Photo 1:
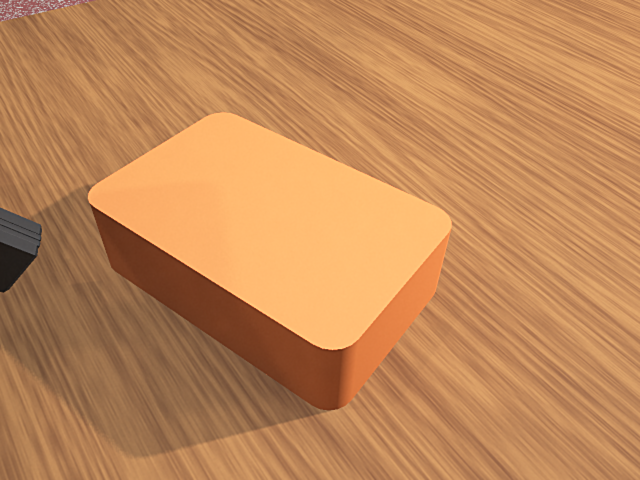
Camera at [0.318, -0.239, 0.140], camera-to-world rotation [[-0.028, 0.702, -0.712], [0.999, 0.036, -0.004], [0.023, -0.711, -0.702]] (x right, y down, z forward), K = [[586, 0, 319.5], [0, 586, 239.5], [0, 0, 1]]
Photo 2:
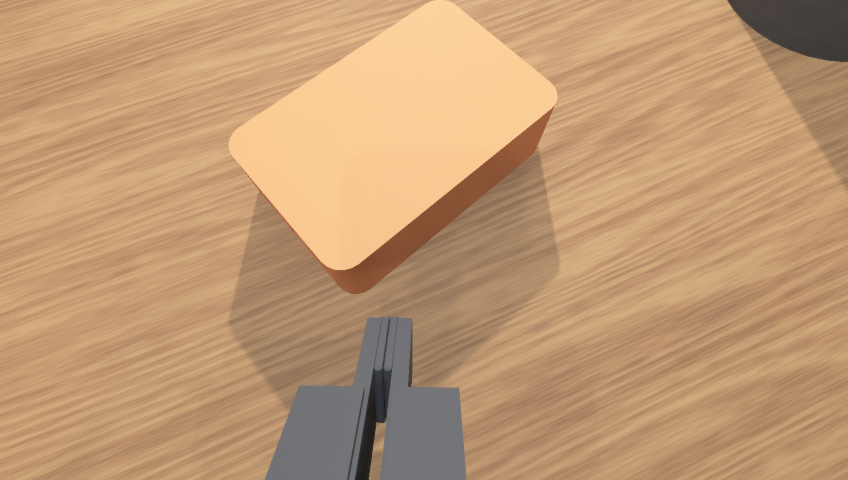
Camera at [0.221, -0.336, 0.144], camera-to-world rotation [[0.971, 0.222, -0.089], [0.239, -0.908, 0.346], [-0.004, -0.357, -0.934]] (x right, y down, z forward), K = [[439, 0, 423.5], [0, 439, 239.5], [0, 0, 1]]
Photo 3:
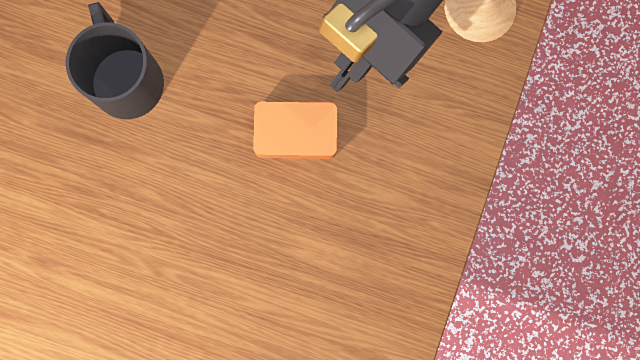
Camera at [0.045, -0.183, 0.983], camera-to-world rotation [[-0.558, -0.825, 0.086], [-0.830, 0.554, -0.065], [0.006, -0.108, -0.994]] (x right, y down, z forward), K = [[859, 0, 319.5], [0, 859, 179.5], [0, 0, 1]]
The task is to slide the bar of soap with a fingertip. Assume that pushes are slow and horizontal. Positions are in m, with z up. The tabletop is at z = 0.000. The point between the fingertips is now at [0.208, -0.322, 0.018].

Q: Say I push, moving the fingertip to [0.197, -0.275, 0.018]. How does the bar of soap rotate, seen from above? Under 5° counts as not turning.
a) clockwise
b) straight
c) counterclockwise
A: a
